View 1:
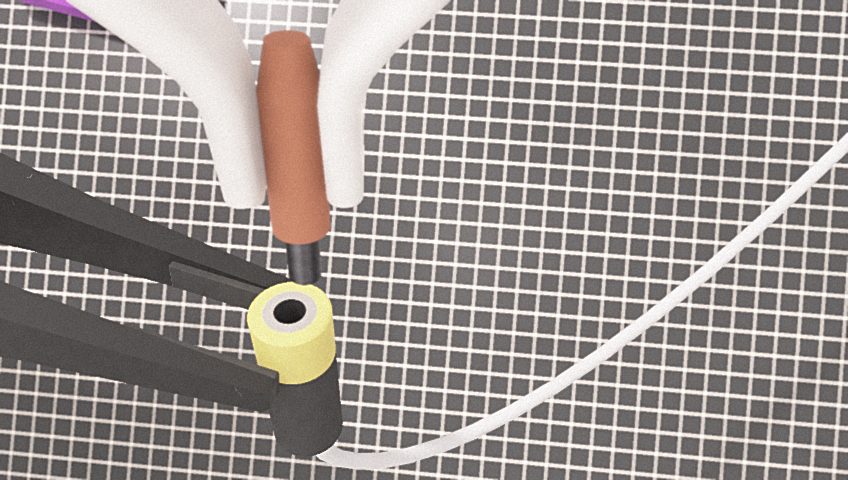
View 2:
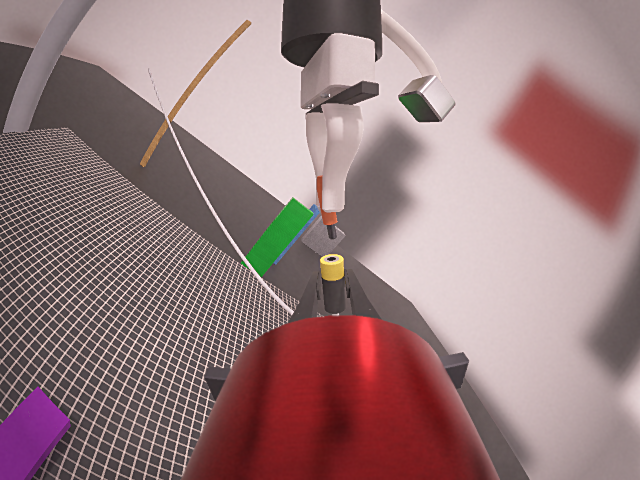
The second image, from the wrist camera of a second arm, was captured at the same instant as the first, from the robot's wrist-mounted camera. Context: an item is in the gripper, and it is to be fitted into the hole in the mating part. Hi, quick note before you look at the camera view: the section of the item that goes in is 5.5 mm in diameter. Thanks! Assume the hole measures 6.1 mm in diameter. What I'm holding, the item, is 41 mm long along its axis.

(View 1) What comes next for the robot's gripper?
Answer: Swing the item's tail end 2 deg left and 5 deg toward the camera, pivoting on its leading end. Move the item 3.5 mm left and 4.1 mm away from the camera. Then guide it straight in.

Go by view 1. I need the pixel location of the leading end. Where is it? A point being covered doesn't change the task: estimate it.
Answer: (305, 278)

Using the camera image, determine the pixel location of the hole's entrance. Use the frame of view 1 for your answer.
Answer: (289, 311)

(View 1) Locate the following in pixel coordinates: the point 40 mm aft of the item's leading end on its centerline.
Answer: (287, 49)

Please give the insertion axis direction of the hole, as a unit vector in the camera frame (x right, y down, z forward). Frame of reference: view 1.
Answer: [-0.03, 0.72, 0.69]

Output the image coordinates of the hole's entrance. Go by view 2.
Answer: (331, 258)

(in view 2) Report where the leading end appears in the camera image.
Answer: (333, 238)

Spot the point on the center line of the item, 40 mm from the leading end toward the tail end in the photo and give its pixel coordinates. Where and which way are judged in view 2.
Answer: (322, 178)

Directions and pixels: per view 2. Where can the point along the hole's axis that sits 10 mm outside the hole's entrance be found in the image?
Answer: (330, 244)

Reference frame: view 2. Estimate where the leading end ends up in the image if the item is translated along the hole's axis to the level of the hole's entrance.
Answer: (334, 255)

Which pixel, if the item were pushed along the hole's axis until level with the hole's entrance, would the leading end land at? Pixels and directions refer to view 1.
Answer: (311, 325)
